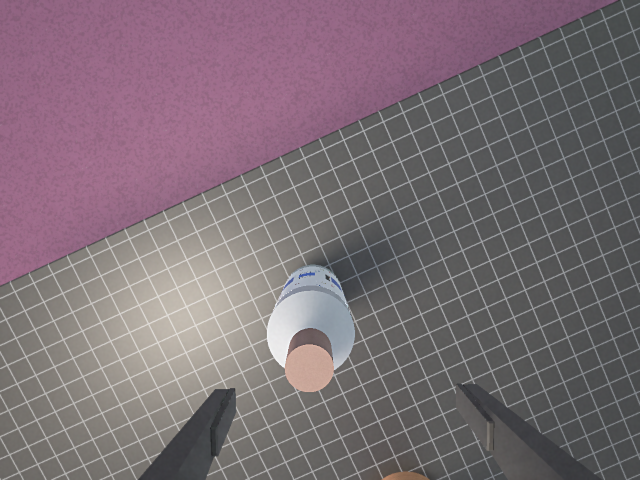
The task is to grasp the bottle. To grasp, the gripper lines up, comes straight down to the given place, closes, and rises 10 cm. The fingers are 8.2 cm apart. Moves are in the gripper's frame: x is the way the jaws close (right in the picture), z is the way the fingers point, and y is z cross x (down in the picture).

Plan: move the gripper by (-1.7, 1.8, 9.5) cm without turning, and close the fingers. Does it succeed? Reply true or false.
true

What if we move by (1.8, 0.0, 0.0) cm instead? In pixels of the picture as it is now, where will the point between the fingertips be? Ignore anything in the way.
(393, 396)

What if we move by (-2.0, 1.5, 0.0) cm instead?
(293, 437)

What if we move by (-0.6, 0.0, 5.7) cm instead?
(326, 342)

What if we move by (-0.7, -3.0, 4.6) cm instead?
(323, 292)

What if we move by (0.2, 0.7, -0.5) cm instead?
(353, 424)

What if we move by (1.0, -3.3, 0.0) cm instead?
(371, 309)

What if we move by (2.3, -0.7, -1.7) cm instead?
(421, 402)

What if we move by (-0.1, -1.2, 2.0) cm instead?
(340, 345)
